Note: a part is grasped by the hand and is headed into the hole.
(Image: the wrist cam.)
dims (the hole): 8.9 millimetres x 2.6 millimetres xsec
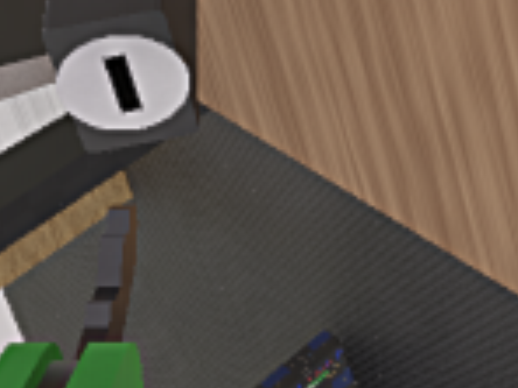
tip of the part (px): (125, 213)
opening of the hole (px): (123, 83)
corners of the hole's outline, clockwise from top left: (101, 57), (124, 53), (143, 109), (121, 113)
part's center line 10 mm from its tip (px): (111, 287)
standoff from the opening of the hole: 11.9 mm
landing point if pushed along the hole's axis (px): (129, 129)
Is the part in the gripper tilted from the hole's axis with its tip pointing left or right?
right
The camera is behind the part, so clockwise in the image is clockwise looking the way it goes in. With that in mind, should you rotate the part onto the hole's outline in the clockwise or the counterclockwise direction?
Rotate it in the counterclockwise direction.
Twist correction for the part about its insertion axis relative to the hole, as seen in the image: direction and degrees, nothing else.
counterclockwise 9°
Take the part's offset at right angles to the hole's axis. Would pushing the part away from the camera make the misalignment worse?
Yes
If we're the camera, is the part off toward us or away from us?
away from us
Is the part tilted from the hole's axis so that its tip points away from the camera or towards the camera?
away
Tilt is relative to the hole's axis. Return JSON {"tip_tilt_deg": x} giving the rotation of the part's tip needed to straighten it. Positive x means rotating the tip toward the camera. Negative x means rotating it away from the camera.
{"tip_tilt_deg": 5}
